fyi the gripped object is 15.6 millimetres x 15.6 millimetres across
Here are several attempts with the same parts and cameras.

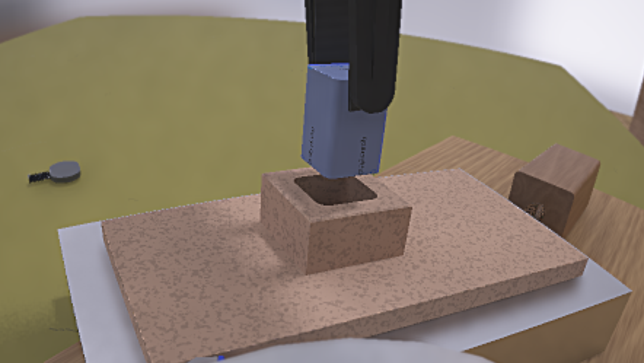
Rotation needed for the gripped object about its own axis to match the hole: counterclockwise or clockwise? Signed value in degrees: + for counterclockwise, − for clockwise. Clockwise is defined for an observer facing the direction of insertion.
0
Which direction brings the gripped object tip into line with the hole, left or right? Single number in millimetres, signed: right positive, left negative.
-0.4
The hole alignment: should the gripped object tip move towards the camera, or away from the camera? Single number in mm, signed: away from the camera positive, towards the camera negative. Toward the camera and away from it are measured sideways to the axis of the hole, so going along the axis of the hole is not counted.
-0.6
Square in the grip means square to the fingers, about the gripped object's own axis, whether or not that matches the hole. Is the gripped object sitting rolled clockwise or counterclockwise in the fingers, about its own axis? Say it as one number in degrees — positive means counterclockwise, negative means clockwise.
0
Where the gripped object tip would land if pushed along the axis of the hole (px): x=337, y=186
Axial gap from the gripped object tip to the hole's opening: 6.5 mm

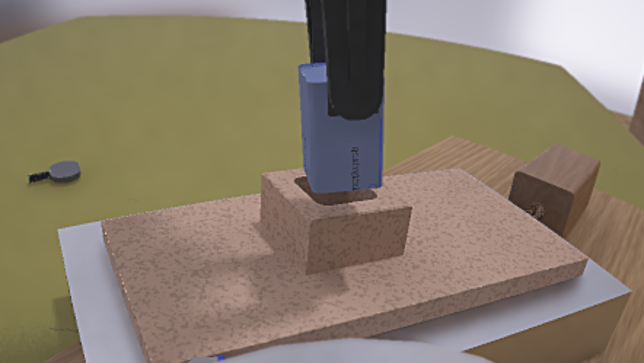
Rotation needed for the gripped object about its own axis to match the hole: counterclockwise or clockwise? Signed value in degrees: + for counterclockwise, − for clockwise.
+18
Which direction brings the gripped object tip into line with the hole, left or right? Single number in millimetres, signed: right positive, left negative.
-1.2
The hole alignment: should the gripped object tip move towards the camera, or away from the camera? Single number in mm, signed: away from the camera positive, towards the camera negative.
+16.1
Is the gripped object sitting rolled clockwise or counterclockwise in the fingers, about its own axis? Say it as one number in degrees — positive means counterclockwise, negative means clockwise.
0
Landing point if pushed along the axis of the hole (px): x=337, y=216
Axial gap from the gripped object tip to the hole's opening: 10.5 mm

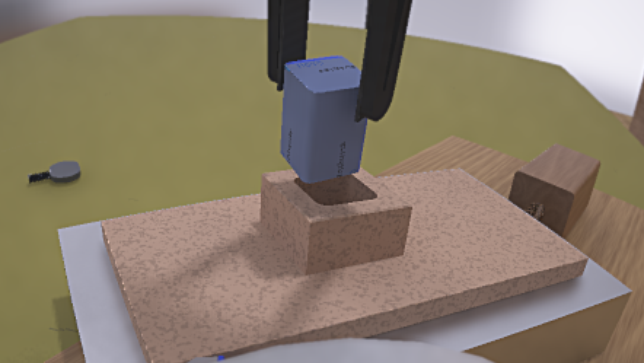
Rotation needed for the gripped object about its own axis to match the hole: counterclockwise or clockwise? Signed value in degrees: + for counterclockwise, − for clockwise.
-1
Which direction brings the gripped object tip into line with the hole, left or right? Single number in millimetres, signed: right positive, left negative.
+4.7
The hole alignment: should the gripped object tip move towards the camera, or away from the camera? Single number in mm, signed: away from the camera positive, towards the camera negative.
+2.6
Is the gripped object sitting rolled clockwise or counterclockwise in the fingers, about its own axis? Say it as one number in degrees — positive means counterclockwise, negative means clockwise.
-30
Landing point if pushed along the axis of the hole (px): x=316, y=190
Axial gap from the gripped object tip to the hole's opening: 8.2 mm

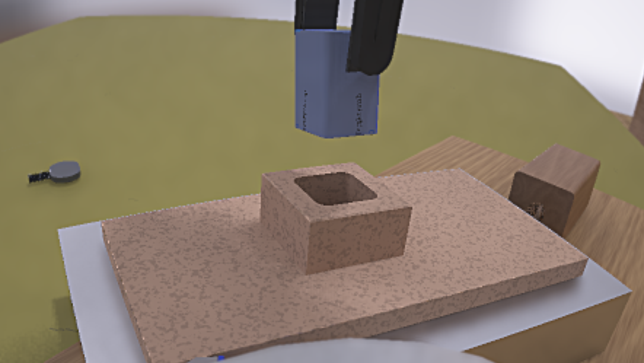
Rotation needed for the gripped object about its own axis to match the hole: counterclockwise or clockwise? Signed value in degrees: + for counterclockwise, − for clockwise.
-3
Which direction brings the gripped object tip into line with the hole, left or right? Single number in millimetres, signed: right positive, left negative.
+1.4
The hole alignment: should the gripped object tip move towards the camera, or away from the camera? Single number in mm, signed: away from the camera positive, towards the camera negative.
+1.0
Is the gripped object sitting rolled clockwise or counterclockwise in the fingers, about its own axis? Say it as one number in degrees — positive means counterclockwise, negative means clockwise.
-6
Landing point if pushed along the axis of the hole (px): x=329, y=188
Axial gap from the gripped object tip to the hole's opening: 16.1 mm

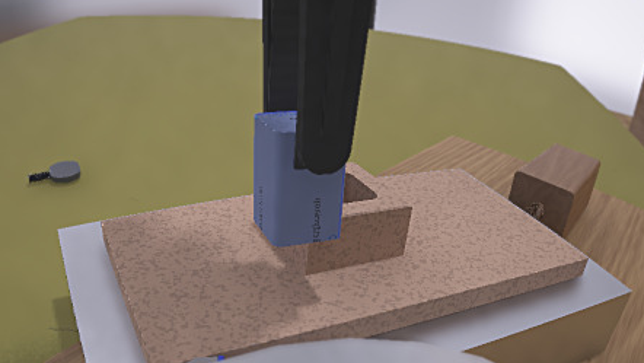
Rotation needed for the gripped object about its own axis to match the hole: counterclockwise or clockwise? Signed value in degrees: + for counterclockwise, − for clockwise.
+4
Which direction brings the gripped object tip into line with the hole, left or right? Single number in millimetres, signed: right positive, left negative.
+8.4
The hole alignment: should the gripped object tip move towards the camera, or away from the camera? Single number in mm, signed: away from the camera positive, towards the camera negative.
+24.6
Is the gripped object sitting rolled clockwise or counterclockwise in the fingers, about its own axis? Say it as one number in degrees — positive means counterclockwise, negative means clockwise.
+1
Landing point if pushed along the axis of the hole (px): x=295, y=230
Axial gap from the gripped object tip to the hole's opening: 0.7 mm

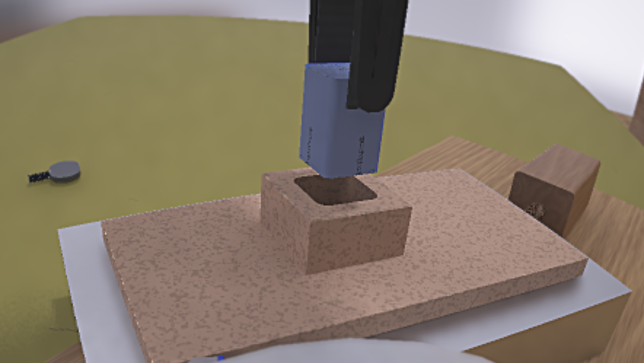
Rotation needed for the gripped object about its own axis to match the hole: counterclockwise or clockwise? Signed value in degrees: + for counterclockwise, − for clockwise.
0
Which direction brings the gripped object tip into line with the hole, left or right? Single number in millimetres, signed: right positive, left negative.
0.0
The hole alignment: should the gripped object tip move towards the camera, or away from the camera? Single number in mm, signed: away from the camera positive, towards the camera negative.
0.0
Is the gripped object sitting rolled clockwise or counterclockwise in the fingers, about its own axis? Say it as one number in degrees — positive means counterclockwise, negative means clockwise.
0
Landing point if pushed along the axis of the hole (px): x=335, y=187
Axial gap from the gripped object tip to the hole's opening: 6.7 mm

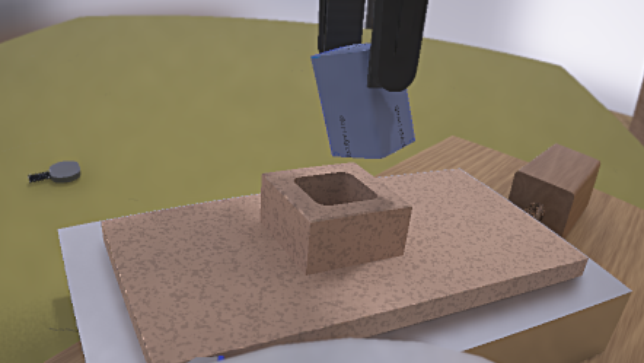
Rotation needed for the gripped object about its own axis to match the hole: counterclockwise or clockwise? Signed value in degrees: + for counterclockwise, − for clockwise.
-21
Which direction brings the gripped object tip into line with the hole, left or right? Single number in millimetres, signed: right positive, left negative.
-8.3
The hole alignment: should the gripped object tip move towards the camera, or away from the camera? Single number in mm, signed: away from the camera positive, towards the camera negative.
+4.7
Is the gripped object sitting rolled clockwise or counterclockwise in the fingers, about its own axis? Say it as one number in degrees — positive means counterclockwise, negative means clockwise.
+22
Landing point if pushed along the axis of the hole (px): x=366, y=199
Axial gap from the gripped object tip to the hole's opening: 14.0 mm

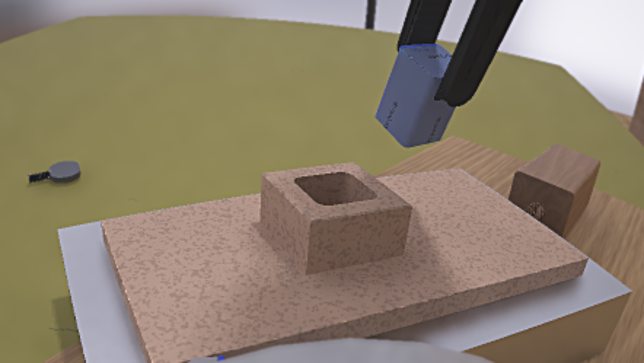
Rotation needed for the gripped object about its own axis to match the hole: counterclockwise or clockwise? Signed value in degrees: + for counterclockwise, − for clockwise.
-8
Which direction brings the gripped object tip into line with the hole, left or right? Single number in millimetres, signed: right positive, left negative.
-17.7
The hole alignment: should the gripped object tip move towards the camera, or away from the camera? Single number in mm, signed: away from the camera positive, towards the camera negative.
-28.4
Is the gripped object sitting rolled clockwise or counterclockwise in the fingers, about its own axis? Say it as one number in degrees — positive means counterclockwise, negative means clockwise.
+5
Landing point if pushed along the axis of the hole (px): x=403, y=158
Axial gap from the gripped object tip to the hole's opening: 10.0 mm
